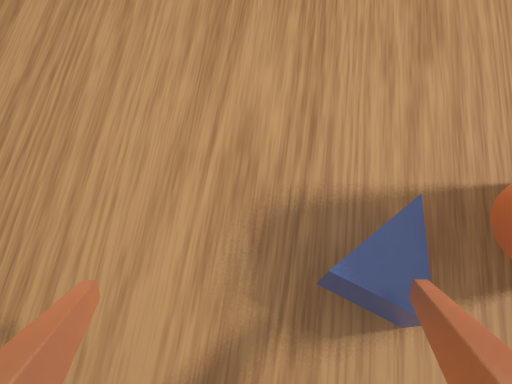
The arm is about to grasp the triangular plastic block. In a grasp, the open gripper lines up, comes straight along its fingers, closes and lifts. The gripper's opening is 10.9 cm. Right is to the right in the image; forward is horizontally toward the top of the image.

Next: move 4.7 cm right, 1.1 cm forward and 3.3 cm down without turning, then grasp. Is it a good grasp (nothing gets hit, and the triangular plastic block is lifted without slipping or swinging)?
Yes.
